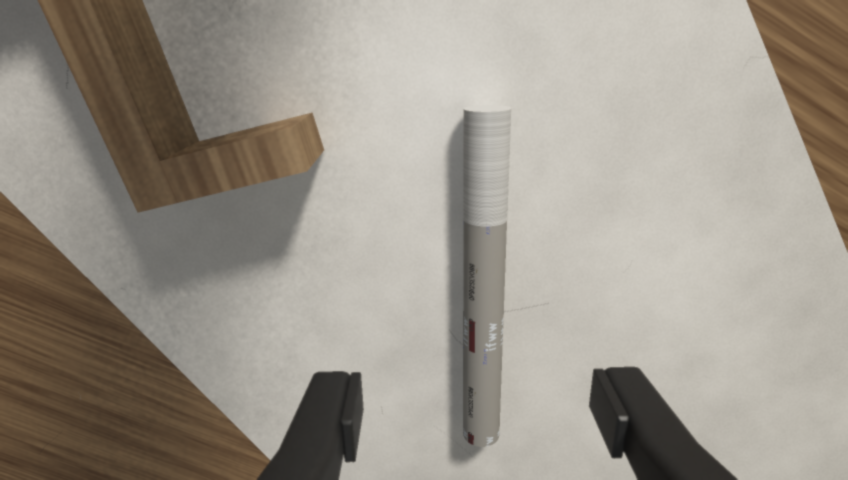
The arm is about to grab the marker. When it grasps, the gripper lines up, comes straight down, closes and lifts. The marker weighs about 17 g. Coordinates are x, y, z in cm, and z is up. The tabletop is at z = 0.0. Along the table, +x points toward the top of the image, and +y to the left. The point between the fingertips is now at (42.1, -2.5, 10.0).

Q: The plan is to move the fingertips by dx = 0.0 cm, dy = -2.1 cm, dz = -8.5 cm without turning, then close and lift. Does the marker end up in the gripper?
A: No.

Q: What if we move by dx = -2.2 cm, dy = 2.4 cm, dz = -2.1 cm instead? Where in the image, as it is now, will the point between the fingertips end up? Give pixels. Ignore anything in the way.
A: (374, 406)

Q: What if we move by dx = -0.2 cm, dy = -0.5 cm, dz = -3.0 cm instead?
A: (482, 324)

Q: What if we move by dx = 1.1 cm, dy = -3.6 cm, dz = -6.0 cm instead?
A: (575, 236)

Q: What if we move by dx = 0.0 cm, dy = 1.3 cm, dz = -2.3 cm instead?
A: (414, 331)

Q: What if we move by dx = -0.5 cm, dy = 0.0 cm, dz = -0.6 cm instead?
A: (472, 391)

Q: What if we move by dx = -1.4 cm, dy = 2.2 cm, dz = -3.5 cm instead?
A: (384, 352)

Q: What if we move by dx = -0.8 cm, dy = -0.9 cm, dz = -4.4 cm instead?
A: (491, 317)
